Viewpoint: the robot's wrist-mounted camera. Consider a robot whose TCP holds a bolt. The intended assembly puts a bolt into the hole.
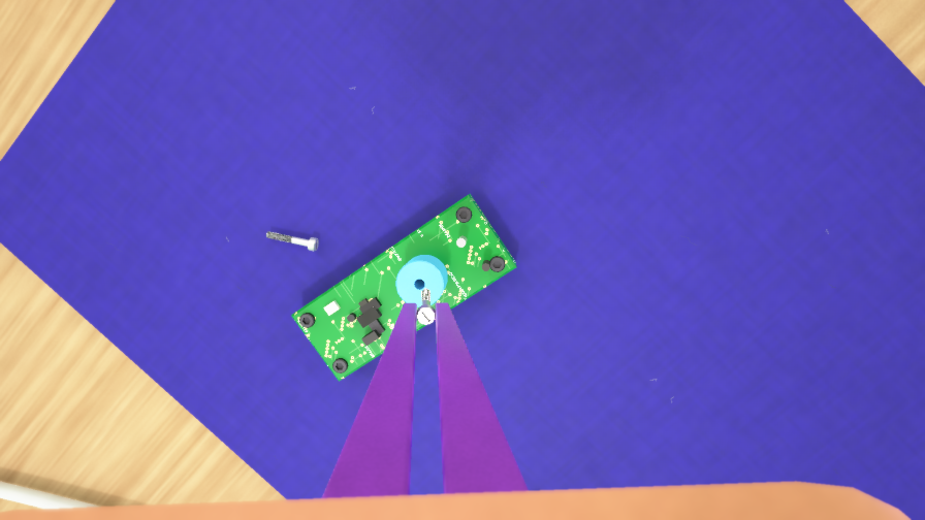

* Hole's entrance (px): (419, 284)
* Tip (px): (426, 292)
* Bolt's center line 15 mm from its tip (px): (426, 308)
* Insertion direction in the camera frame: [0.08, -0.16, 0.98]
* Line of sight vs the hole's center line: 15°
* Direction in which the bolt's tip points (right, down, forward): [-0.07, -0.28, 0.96]
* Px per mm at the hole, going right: 2.7
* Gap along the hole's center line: 15.0 mm
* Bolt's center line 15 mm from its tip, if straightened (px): (418, 303)
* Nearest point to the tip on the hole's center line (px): (412, 293)
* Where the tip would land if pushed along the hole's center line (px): (432, 283)
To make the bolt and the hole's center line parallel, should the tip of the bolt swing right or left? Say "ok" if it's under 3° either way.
Right
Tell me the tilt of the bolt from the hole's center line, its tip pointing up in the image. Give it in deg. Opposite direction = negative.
7
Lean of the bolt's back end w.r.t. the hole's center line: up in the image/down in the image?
Down
